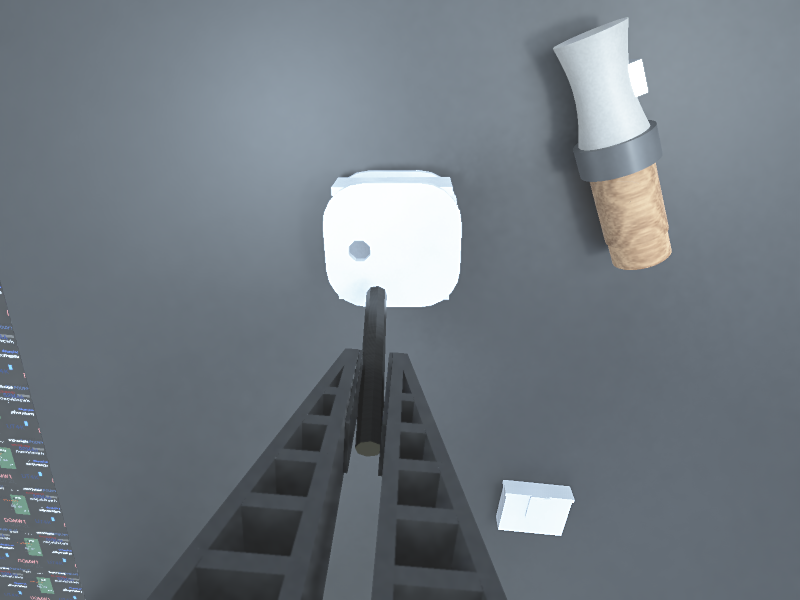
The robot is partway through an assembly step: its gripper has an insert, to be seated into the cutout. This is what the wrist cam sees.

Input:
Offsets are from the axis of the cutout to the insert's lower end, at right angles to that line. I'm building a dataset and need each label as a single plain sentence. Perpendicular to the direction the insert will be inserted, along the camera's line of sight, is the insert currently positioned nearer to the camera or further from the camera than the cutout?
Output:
It is positioned further from the camera.
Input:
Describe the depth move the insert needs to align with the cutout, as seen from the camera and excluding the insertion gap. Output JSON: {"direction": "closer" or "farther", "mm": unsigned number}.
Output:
{"direction": "closer", "mm": 11.7}
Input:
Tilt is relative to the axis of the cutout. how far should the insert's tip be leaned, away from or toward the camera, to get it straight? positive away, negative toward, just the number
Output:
+15.4°
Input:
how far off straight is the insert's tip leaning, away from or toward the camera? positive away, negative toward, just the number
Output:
-15.4°
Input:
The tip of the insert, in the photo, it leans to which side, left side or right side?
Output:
left
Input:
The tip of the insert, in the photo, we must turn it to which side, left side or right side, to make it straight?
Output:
right
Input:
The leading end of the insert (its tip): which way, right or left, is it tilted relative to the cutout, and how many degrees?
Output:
Left, 5.8°
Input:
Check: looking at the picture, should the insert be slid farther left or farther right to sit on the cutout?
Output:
Farther left
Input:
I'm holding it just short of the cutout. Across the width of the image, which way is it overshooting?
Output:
To the right.
